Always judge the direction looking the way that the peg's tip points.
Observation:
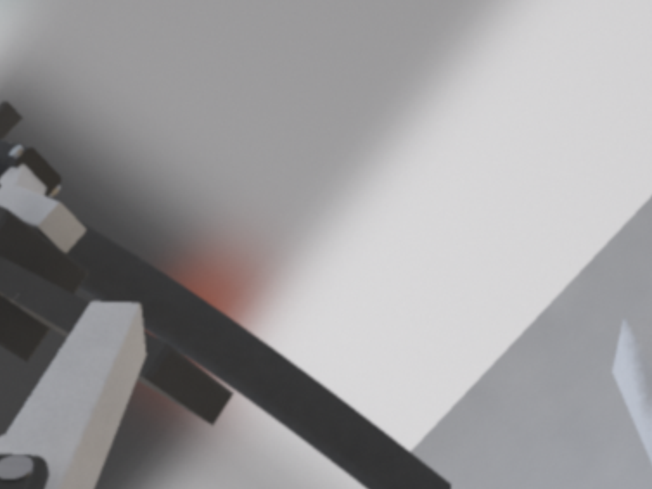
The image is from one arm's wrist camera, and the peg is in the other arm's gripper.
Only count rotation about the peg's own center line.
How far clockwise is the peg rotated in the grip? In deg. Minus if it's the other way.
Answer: +7.8
